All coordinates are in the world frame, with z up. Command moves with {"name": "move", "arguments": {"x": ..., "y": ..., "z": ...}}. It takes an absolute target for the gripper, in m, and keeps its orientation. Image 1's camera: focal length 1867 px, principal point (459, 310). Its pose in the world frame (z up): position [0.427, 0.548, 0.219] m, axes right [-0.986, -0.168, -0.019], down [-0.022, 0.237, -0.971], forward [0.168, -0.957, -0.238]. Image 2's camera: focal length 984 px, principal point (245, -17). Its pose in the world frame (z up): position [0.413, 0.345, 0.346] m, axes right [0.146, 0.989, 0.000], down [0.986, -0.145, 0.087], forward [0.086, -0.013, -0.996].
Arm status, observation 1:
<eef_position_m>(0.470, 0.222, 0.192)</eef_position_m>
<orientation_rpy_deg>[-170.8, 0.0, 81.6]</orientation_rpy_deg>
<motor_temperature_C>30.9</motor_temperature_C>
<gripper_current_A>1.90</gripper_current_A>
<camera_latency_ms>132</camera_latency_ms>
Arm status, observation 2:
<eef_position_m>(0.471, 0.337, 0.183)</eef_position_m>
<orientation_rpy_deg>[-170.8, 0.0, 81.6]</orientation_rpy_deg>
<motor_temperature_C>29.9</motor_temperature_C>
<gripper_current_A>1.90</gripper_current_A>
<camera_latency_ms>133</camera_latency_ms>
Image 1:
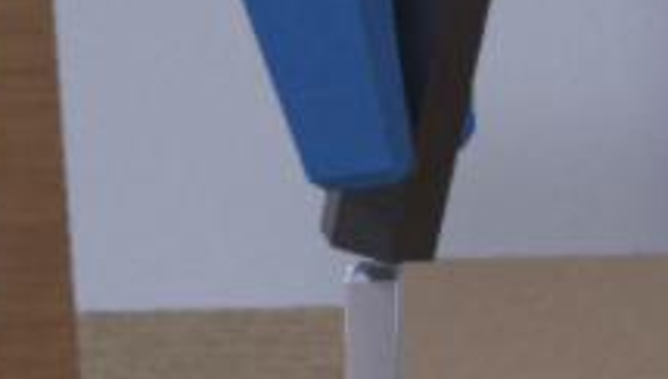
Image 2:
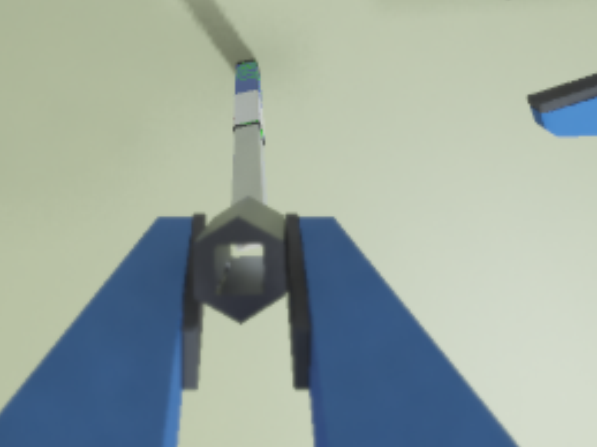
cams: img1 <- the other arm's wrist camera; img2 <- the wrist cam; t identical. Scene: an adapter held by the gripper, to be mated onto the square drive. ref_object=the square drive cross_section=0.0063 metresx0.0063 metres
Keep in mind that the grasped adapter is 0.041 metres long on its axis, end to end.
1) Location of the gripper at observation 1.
(0.470, 0.222, 0.192)
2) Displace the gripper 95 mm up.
{"name": "move", "arguments": {"x": 0.471, "y": 0.337, "z": 0.278}}
